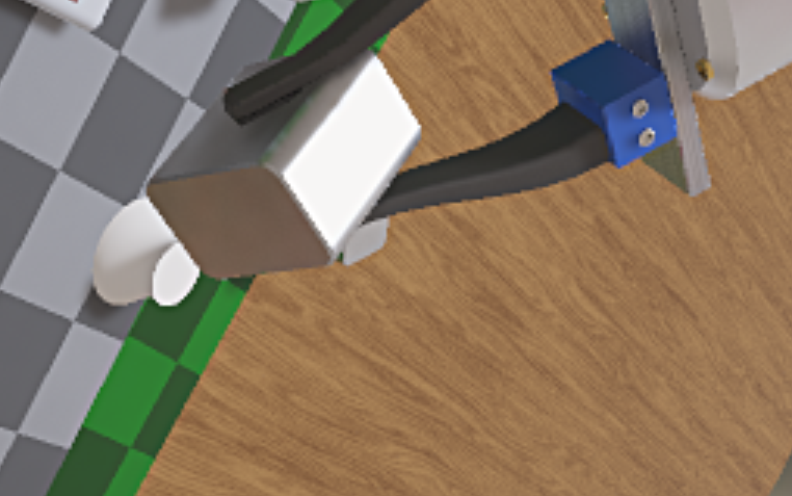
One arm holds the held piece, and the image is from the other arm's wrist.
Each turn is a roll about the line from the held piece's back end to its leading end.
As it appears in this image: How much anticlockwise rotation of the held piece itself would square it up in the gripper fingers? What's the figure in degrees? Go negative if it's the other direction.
-14

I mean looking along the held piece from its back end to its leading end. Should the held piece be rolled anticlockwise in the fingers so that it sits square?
Yes

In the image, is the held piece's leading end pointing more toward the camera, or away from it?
Toward

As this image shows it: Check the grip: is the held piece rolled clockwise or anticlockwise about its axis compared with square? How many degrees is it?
Anticlockwise, 14 degrees

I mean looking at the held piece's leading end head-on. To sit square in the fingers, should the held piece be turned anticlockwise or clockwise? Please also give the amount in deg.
Clockwise, 14 degrees
